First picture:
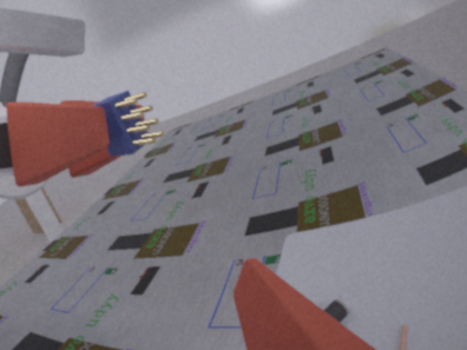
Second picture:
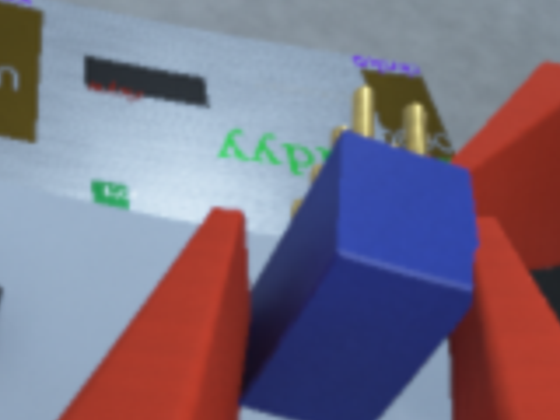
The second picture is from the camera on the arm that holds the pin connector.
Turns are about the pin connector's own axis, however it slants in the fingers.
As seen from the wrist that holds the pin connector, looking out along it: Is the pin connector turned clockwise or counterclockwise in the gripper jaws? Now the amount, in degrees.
22° clockwise

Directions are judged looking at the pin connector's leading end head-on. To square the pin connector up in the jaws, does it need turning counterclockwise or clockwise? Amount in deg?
22° clockwise

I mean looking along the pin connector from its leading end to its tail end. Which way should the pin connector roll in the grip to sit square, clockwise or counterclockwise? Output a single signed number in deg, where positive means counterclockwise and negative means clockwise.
-22
